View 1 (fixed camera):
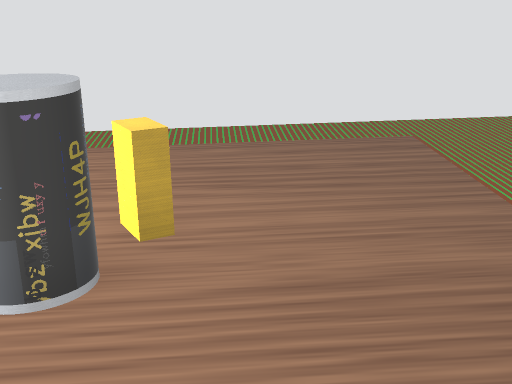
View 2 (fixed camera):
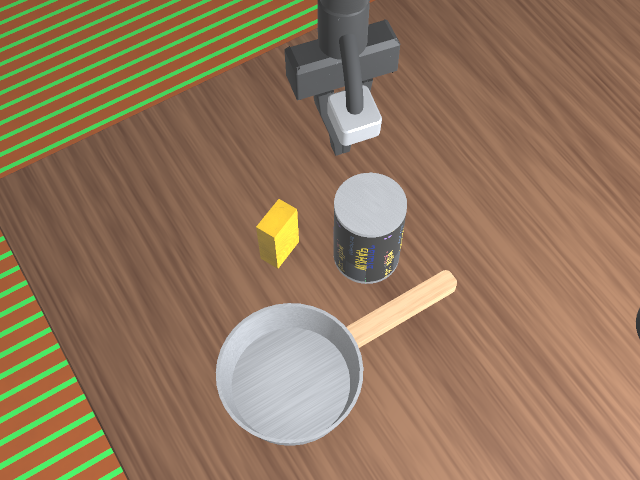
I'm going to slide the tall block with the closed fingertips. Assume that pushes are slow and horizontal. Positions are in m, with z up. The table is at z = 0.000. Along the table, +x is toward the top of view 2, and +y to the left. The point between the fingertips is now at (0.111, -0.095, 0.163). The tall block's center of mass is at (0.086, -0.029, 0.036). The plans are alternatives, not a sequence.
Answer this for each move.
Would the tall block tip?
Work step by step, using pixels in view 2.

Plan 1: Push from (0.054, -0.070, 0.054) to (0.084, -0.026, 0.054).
Center of mass: (278, 234)
Path: (315, 252) to (274, 228)
The push is 0.054 m up, and the edge of the base is 0.012 m past the center of mass.
Tipping takes table friction over about 0.2, and most tables have more.
Answer: Yes.

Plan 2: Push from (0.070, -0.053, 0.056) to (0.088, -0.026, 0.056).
Center of mass: (278, 234)
Path: (299, 238) to (274, 223)
The push is 0.056 m up, and the edge of the base is 0.012 m past the center of mass.
Tipping takes table friction over about 0.2, and most tables have more.
Answer: Yes.
